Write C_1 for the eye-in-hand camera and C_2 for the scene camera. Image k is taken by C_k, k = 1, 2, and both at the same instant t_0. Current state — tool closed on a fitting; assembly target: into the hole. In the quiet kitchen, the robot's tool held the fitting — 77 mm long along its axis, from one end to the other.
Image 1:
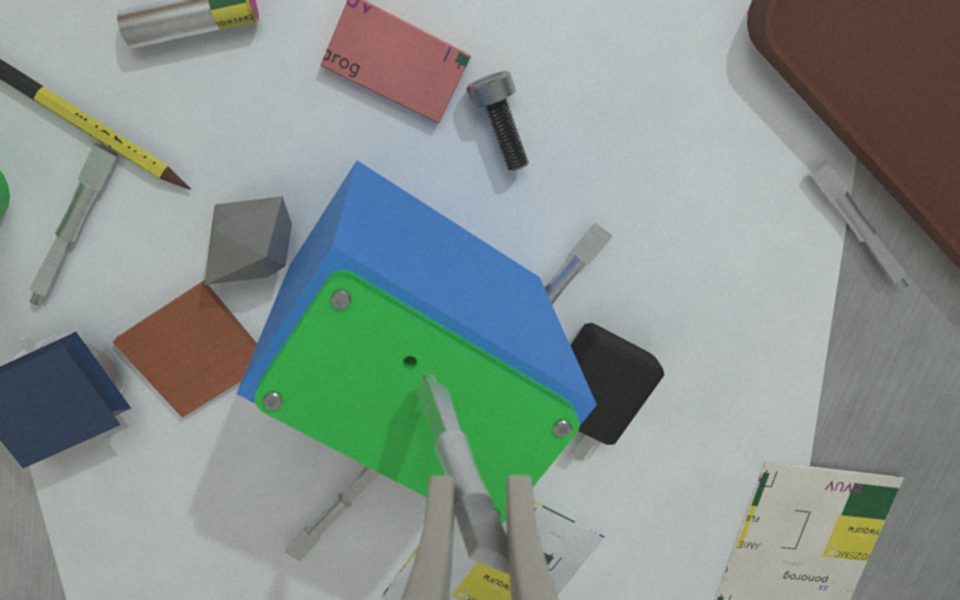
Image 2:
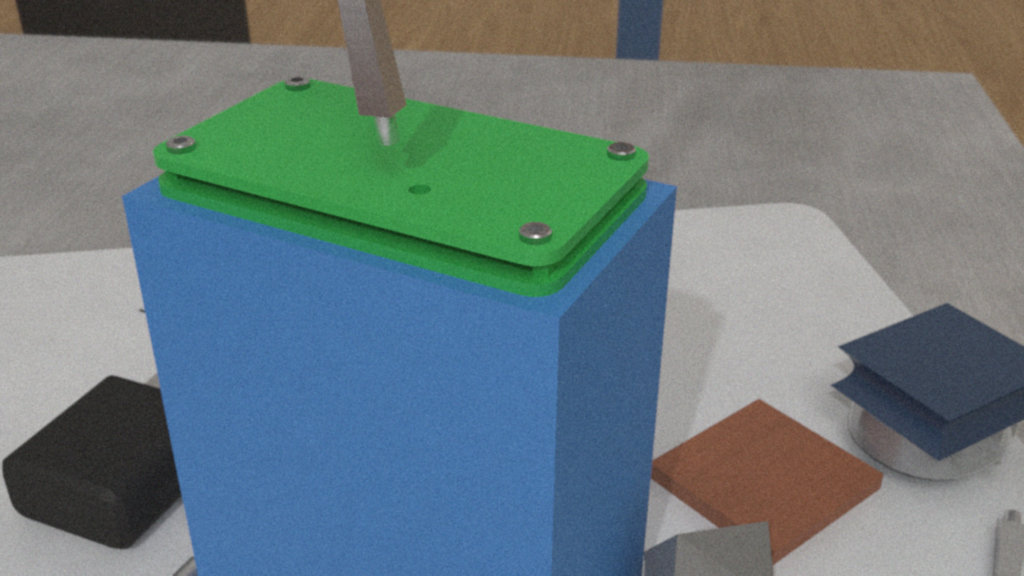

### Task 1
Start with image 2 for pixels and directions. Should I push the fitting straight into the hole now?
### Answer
No. Swing the fitting's rear end 8 degrees right, pivoting on its tip. Shift the fitting 5 mm right and 1 mm to the near side. Then push it straight in.
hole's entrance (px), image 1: (409, 362)
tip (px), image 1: (427, 379)
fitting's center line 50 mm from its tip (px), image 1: (464, 480)
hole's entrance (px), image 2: (419, 189)
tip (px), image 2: (389, 141)
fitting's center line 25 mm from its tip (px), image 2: (360, 7)
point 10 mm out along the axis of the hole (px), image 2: (417, 139)
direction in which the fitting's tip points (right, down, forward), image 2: [0.14, 0.84, 0.53]
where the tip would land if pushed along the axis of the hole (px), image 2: (392, 188)
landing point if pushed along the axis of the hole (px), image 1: (427, 364)
